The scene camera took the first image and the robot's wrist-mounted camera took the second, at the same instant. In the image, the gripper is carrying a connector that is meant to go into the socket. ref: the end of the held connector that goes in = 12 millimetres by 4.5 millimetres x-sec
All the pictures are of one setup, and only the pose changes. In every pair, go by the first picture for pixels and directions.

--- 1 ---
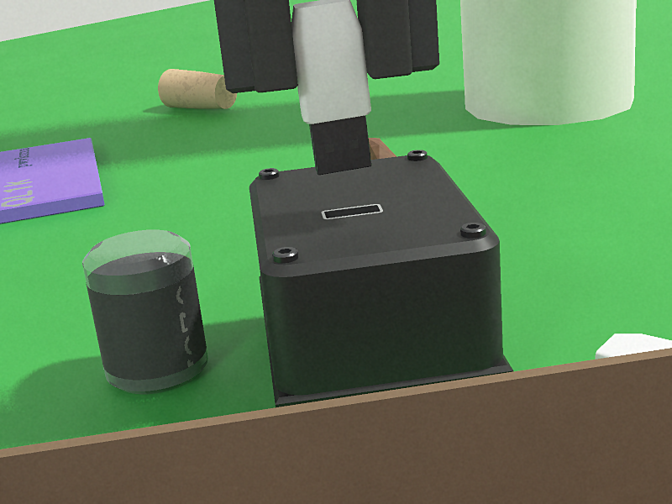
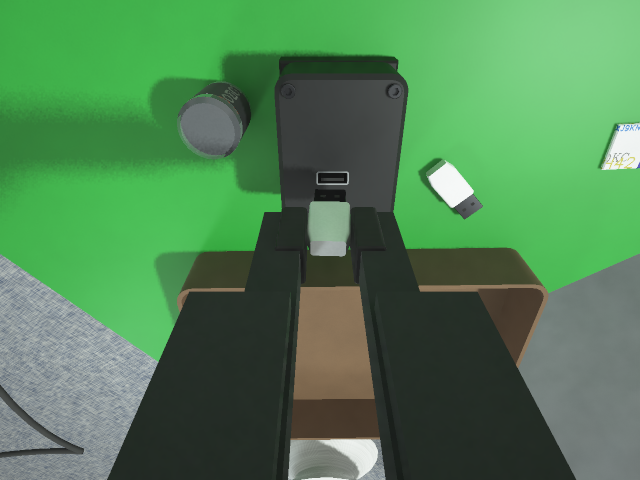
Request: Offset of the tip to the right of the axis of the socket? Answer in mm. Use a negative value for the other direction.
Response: -1.0
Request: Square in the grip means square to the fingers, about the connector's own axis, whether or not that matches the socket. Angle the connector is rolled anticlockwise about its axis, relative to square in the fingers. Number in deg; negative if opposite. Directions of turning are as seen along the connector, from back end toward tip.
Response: 0
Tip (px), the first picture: [343, 168]
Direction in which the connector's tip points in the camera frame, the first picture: [0.13, 0.90, 0.41]
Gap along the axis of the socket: 11.0 mm

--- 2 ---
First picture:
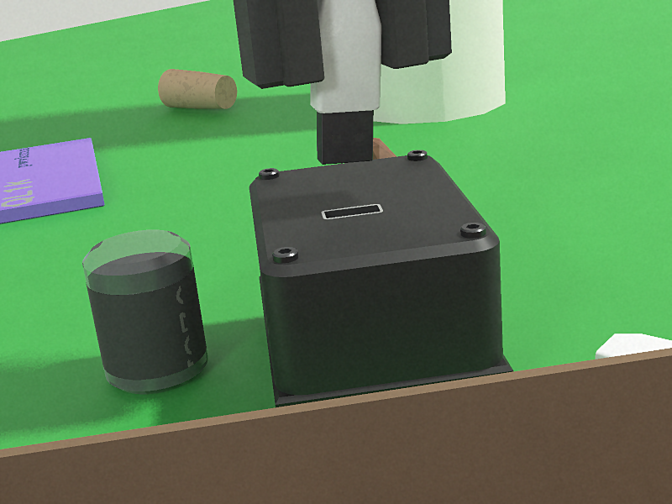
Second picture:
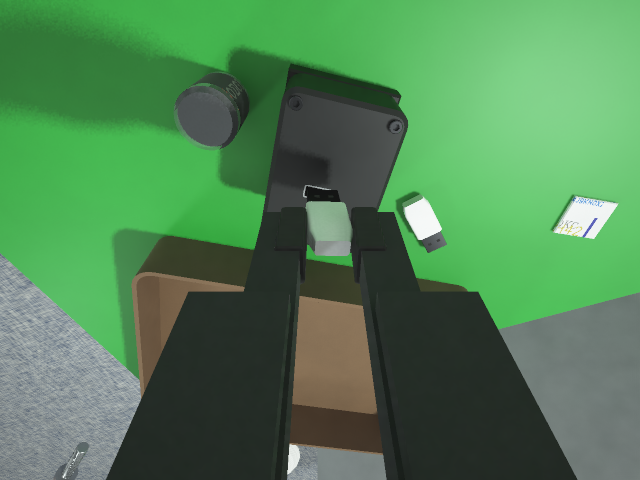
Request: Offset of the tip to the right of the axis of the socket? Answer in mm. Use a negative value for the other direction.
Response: -0.6
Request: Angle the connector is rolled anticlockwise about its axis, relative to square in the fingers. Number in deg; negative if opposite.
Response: -5
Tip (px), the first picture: [344, 160]
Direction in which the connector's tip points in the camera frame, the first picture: [0.00, 0.93, 0.37]
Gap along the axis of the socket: 10.6 mm

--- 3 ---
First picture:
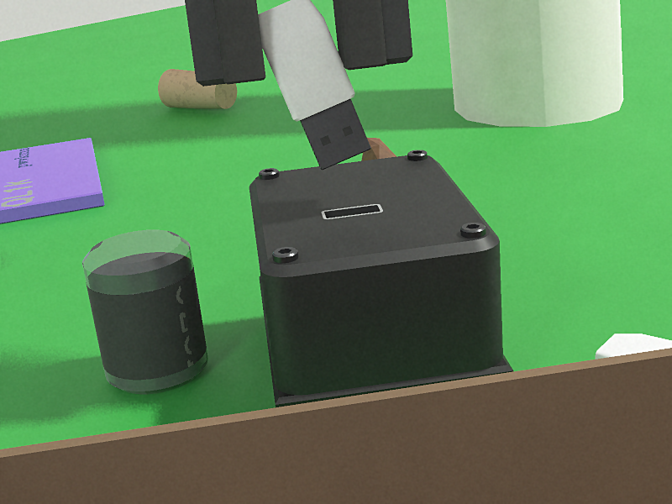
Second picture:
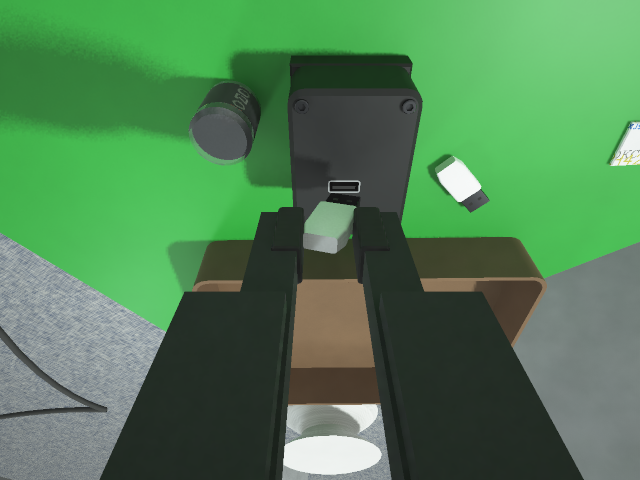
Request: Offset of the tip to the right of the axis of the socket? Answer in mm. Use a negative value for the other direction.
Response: -0.3
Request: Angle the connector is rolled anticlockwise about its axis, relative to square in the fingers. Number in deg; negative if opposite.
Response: -2
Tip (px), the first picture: [345, 158]
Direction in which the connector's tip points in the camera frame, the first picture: [0.39, 0.90, 0.19]
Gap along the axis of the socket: 11.9 mm

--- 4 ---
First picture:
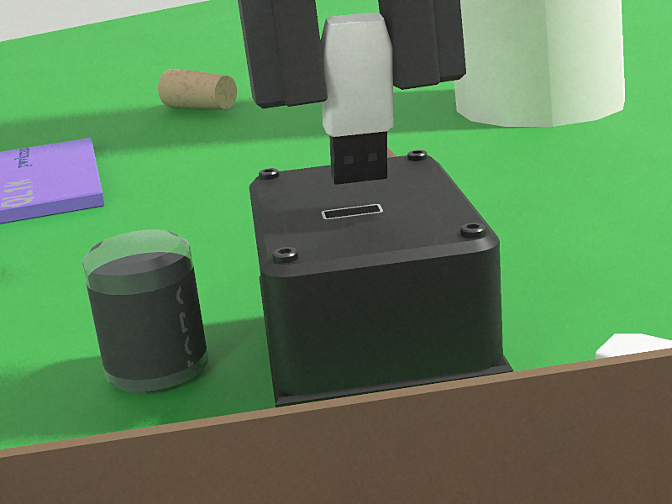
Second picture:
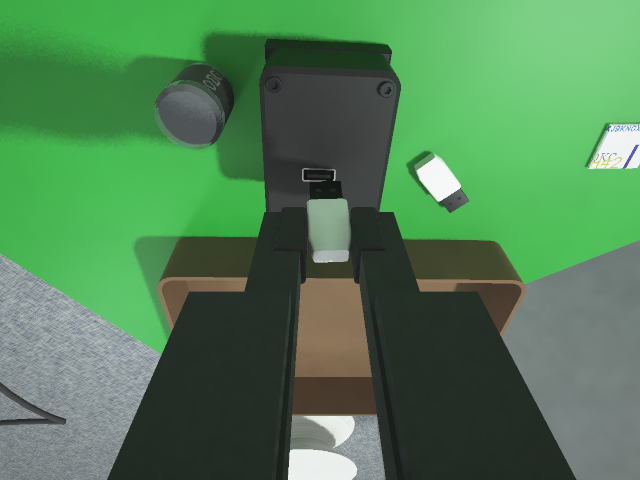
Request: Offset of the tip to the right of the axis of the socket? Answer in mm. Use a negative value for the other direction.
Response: 2.3
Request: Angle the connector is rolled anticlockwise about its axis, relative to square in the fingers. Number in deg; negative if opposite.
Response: 0
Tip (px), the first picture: [359, 177]
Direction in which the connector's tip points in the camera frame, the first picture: [0.04, 0.86, 0.50]
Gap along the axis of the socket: 7.7 mm

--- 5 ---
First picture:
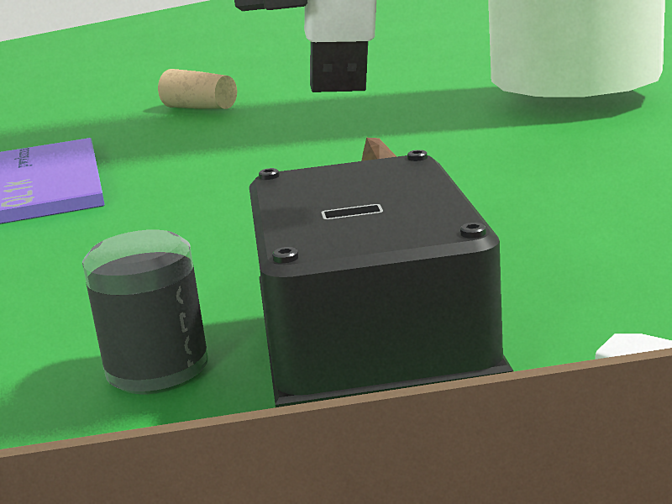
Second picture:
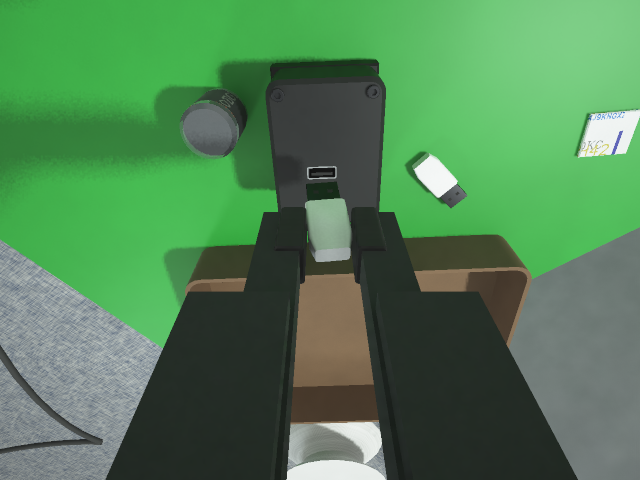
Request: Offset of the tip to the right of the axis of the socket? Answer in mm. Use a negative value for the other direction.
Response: -0.7
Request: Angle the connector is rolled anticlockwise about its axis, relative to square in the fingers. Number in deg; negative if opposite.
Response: 1
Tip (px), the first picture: [337, 88]
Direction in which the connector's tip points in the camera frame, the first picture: [-0.02, 0.84, 0.55]
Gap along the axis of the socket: 27.0 mm

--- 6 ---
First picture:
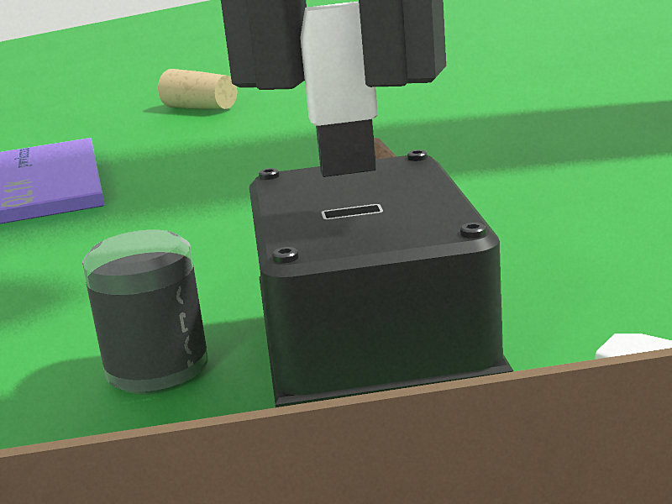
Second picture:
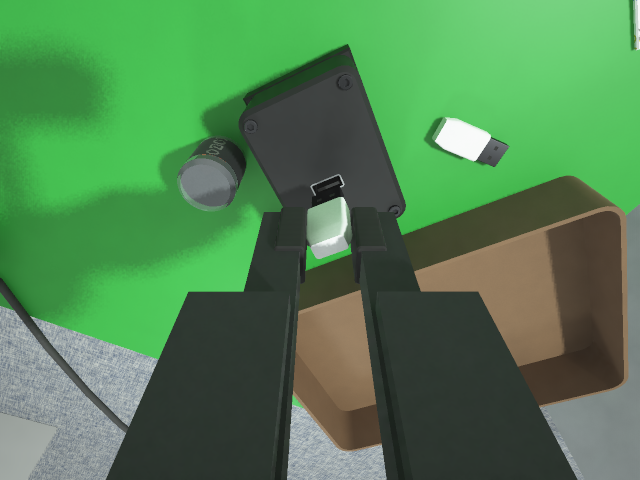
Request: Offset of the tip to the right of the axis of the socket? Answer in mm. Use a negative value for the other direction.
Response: 0.0
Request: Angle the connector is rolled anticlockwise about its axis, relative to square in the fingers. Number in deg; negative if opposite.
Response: 24
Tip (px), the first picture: [348, 171]
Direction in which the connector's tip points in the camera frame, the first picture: [0.10, 0.92, 0.37]
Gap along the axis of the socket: 9.5 mm
